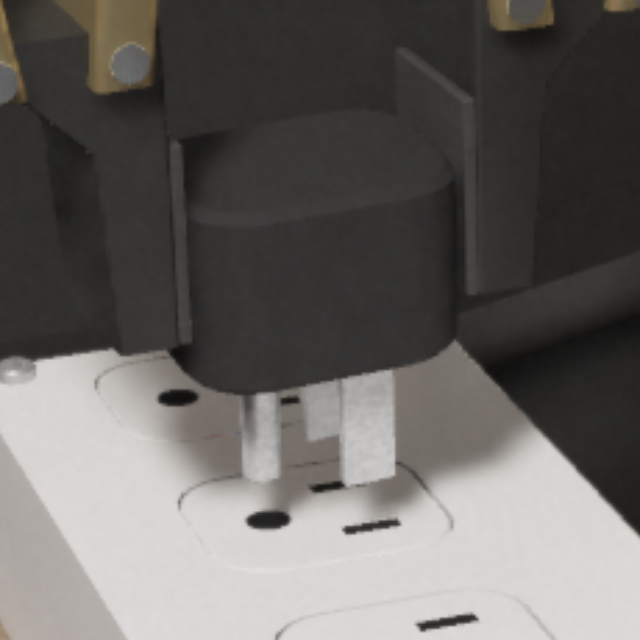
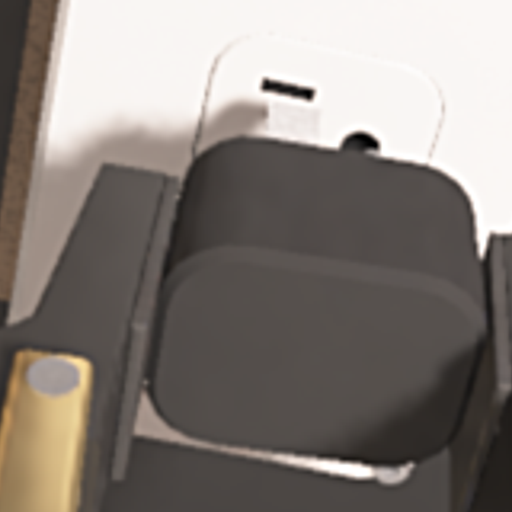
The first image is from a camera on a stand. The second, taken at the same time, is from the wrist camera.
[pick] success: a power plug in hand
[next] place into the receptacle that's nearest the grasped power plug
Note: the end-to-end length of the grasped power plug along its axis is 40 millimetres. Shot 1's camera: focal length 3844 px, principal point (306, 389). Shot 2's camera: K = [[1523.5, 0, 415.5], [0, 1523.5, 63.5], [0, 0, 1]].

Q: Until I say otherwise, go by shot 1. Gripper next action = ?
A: Tilt the power plug's rear end 3 degrees to the far side, pivoting on its tip. Turn it 3 degrees clockwise, as seen from its rear end. Move the power plug 2.9 mm to the far side. Then guide it straight in.
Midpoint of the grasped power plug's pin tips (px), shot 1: (309, 466)
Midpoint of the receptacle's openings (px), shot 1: (314, 512)
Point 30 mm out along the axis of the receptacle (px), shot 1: (305, 282)
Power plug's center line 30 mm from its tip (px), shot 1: (301, 237)
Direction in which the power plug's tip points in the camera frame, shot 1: [0.03, 0.89, 0.45]
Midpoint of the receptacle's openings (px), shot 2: (316, 138)
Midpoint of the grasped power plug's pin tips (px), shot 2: (326, 157)
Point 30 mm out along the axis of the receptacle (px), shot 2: (299, 289)
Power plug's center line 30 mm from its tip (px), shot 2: (318, 309)
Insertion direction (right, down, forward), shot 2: [0.01, -0.53, 0.85]
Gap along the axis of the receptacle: 7.5 mm
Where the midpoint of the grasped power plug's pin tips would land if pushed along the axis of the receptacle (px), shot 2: (330, 124)
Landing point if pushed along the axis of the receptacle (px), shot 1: (311, 522)
